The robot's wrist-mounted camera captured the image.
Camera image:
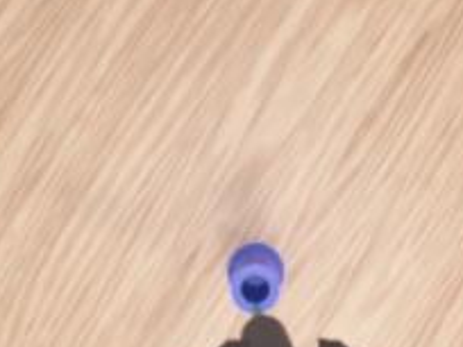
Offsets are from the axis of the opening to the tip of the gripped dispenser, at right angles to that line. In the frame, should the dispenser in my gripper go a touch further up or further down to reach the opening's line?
up
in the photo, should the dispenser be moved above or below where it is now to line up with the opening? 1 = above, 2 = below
1
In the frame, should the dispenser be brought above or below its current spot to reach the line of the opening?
Above
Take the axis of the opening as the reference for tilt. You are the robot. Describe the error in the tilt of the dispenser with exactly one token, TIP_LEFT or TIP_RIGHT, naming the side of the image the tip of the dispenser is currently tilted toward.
TIP_LEFT
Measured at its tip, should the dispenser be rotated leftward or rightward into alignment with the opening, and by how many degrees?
Rightward, 2.6°
